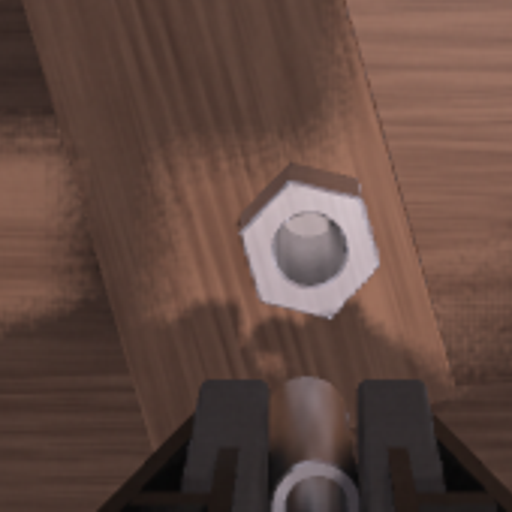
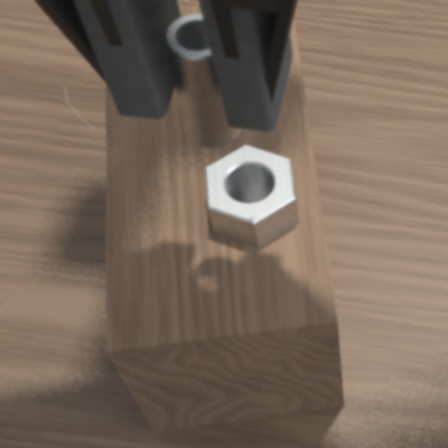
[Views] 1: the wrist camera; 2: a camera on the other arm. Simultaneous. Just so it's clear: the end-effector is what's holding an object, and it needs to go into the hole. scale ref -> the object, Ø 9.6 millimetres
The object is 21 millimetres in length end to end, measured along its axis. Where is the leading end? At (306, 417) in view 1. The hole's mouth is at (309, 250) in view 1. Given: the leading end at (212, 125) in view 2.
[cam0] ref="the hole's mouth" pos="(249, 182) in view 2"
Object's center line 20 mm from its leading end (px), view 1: (316, 505)
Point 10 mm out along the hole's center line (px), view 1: (310, 276)
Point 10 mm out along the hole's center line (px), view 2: (243, 150)
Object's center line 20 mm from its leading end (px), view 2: (198, 38)
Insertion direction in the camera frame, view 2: [-0.05, 0.49, 0.87]
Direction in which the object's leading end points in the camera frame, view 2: [-0.09, 0.49, 0.86]
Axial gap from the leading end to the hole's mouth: 28.7 mm
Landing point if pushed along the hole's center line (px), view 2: (235, 221)
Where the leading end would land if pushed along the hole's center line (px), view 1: (304, 321)
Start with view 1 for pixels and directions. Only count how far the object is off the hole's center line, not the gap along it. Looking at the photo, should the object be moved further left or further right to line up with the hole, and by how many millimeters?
Further right, 0.9 mm
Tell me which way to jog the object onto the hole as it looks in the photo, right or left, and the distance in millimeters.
Right, 0.9 millimeters
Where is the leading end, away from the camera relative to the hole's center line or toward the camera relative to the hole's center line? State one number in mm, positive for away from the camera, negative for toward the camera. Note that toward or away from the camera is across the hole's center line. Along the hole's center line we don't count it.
9.8
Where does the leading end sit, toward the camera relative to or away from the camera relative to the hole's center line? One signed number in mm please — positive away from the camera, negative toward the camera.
9.8
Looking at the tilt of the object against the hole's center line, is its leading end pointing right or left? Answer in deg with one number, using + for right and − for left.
-3
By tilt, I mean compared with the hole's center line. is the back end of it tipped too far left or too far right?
right
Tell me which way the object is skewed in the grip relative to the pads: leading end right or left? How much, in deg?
Left, 3°
